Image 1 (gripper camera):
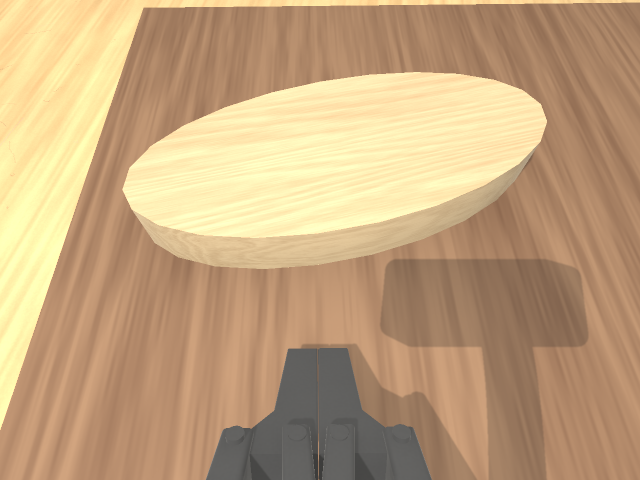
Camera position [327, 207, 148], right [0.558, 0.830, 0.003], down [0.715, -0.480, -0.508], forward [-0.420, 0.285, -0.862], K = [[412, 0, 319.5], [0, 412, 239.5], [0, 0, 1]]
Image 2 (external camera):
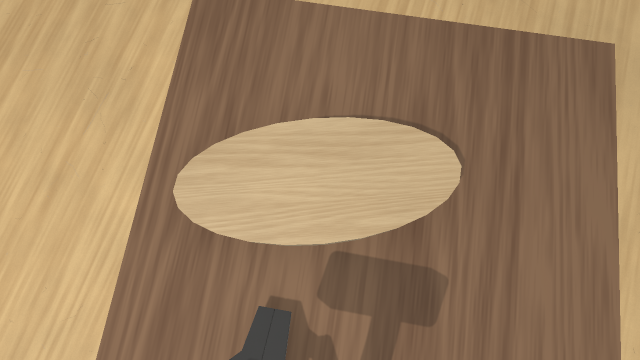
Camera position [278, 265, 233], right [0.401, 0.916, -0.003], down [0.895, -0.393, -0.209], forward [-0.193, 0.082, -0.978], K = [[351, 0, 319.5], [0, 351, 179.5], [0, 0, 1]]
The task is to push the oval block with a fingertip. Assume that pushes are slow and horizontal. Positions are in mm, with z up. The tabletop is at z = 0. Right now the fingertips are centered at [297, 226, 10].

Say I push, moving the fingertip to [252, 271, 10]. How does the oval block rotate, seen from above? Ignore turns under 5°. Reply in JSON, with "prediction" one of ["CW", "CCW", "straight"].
{"prediction": "straight"}
